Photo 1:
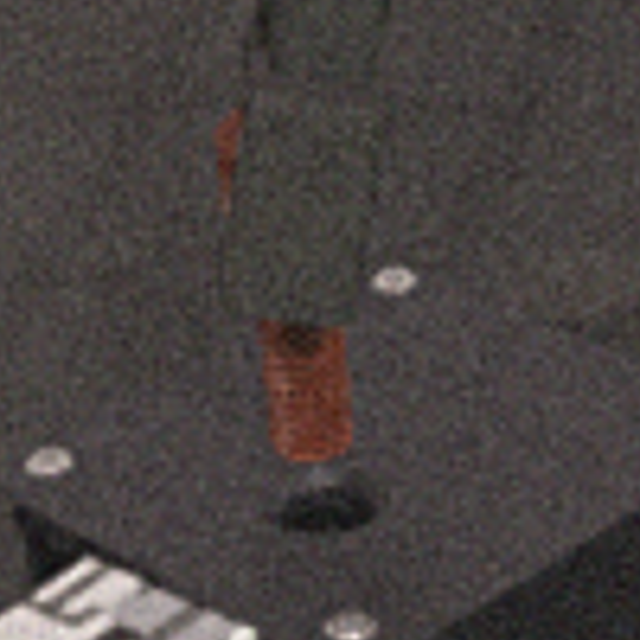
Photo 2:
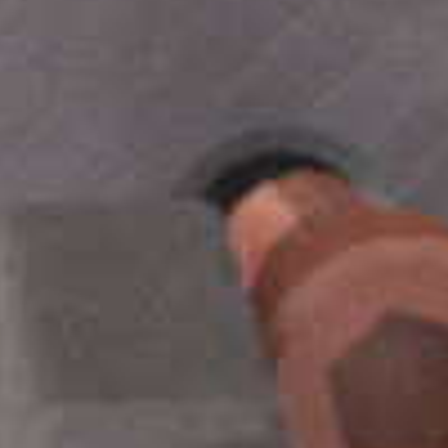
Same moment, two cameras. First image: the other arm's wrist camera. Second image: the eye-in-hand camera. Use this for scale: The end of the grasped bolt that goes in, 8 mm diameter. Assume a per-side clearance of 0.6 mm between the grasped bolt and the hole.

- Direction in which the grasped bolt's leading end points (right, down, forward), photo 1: [0.05, 0.80, 0.60]
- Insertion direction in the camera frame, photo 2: [-0.01, -0.13, 0.99]
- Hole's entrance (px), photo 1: (326, 500)
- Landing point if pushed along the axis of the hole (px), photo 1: (316, 500)
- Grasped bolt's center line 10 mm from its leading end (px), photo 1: (303, 348)
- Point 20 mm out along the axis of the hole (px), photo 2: (341, 326)
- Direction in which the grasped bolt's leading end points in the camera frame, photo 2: [-0.01, -0.13, 0.99]
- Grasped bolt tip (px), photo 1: (311, 441)
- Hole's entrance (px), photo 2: (283, 249)
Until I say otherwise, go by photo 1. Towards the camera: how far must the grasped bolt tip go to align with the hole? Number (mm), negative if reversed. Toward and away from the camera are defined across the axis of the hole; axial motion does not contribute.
0
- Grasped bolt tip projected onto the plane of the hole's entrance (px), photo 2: (284, 230)
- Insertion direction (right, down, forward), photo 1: [0.05, 0.80, 0.60]
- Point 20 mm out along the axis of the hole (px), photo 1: (310, 316)
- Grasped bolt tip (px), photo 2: (302, 253)
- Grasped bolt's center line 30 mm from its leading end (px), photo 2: (400, 380)
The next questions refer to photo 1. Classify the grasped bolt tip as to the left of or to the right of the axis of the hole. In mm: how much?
Left, 1 mm
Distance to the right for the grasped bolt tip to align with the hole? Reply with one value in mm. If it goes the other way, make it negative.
1
